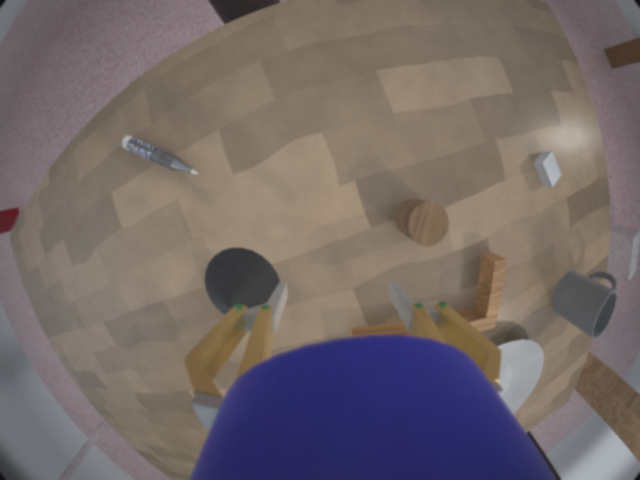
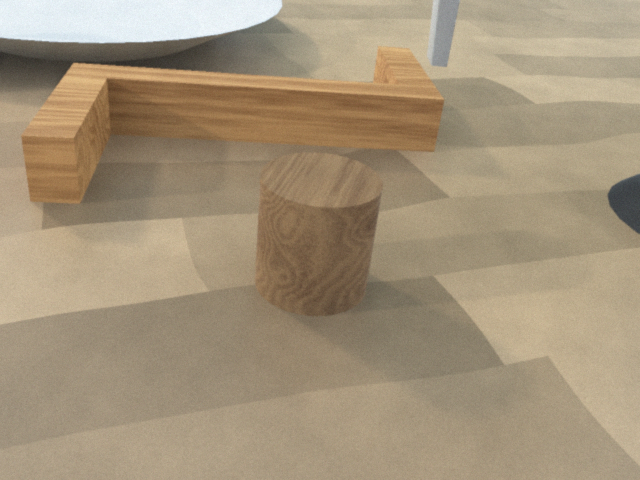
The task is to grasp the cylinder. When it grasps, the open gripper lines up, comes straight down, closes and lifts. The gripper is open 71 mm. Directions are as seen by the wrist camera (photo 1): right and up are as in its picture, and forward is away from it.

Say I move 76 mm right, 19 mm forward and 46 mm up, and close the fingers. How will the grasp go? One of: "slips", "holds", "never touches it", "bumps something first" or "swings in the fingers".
holds

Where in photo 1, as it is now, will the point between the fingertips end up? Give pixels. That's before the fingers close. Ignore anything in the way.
[429, 225]

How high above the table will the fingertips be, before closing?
33 mm

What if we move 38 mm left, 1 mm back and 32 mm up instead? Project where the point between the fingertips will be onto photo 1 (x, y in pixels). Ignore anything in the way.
[283, 242]

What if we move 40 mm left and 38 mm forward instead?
[287, 280]

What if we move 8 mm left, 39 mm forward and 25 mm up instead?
[325, 250]

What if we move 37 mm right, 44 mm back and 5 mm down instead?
[412, 313]

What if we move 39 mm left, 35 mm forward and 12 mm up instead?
[288, 267]

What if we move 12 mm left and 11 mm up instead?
[322, 274]

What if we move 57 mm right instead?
[417, 287]

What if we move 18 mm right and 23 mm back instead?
[372, 297]
